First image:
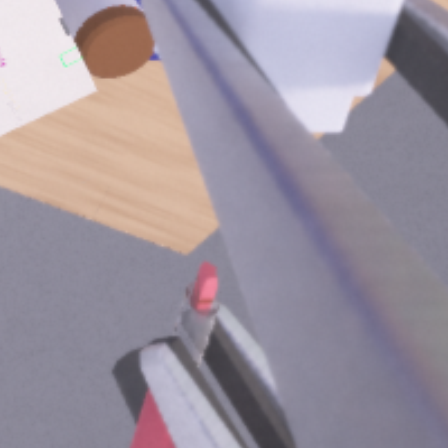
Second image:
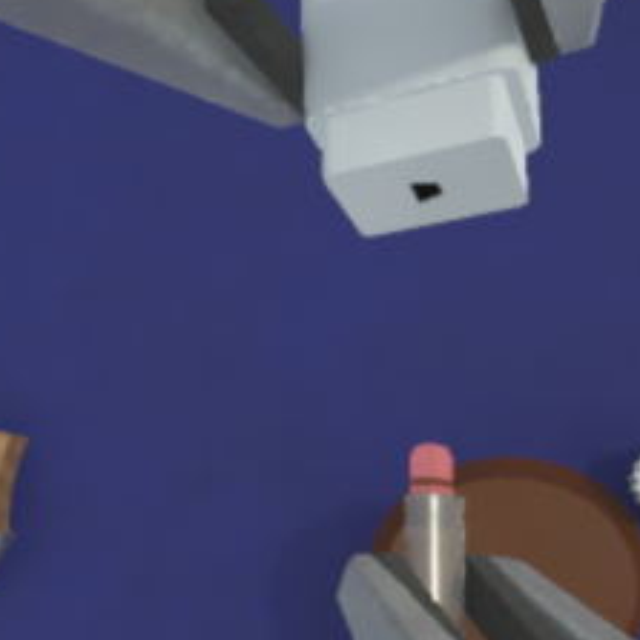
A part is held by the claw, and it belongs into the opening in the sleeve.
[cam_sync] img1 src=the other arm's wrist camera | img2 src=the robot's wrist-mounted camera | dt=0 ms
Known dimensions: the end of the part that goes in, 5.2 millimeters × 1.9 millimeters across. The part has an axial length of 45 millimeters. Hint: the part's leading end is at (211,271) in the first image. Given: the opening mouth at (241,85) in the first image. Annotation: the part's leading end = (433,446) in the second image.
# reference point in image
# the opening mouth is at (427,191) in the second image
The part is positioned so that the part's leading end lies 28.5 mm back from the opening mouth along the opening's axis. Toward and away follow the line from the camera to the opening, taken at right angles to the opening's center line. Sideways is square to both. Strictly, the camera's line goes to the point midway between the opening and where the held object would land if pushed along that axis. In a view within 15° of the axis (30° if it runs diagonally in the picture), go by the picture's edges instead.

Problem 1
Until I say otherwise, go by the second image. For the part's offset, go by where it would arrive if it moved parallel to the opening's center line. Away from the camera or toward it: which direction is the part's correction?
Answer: Away from the camera.

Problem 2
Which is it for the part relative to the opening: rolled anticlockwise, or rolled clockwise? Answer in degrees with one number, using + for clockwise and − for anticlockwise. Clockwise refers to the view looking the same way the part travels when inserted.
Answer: -21

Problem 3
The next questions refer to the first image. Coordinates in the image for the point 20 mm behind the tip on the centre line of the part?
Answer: (179,370)

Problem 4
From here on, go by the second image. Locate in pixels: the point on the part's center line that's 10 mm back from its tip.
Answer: (434,545)

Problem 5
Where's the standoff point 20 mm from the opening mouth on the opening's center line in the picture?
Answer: (436,374)

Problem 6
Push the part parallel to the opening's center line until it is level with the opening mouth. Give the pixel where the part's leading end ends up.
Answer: (420,176)

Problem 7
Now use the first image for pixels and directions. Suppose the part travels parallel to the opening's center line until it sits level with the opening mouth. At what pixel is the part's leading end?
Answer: (258,105)

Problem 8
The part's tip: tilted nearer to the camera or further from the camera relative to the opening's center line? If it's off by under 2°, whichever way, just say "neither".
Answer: neither

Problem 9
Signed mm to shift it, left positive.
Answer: 2 mm
